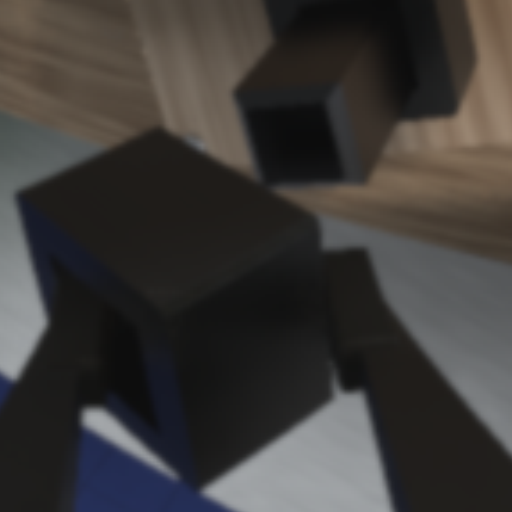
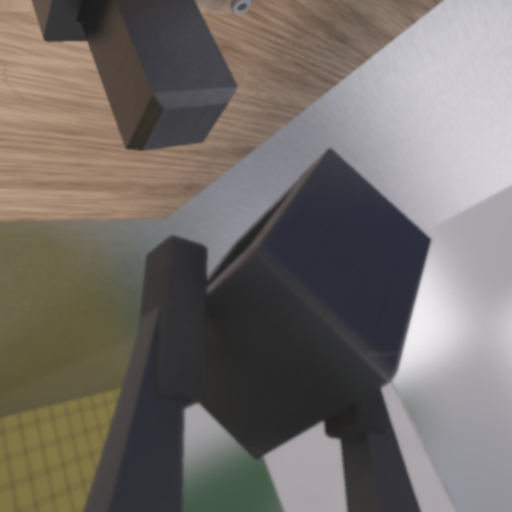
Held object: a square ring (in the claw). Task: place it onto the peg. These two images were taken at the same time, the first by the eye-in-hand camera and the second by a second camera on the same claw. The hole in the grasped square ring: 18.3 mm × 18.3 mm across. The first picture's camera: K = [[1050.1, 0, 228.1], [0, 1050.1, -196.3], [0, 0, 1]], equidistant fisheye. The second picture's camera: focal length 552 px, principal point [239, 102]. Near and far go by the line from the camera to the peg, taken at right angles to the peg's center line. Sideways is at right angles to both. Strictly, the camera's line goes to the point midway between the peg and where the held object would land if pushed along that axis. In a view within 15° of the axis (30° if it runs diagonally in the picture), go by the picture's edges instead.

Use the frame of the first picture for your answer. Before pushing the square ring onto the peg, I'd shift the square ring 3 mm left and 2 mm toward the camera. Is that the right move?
No. Swing the square ring's tail end 23 degrees right and 19 degrees toward the camera, pivoting on its leading end. Roll it 12 degrees counterclockwise, as seen from its tail end. Then make that move, and guide it straight on.
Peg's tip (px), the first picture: [294, 145]
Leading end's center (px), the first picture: [244, 263]
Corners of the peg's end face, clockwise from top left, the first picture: [241, 109], [326, 101], [346, 181], [263, 186]
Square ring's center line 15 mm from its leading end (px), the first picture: [147, 319]
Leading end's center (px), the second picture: [243, 243]
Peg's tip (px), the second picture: [185, 127]
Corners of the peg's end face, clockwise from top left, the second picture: [164, 109], [228, 102], [202, 142], [141, 151]
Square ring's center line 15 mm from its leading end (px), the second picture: [315, 312]
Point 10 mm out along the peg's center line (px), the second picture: [205, 174]
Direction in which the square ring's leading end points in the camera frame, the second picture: [-0.73, -0.67, 0.11]
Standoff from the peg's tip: 25 mm
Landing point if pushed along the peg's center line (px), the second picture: [187, 115]
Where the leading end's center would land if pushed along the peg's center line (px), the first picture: [306, 167]

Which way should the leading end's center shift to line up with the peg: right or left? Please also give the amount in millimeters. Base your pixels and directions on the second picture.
Left, 1 mm
